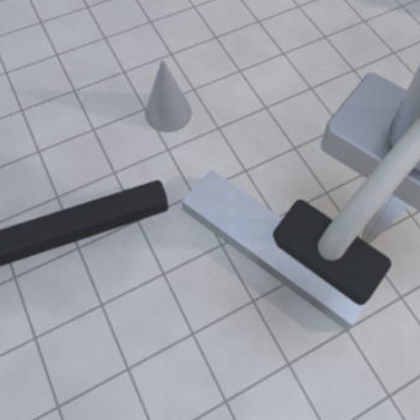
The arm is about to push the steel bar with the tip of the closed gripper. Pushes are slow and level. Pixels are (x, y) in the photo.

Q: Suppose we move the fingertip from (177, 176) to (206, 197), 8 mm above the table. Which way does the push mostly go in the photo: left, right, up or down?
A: right

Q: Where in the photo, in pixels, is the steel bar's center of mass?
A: (275, 245)

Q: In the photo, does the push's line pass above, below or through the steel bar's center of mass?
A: Through it

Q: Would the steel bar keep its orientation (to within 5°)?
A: Yes.
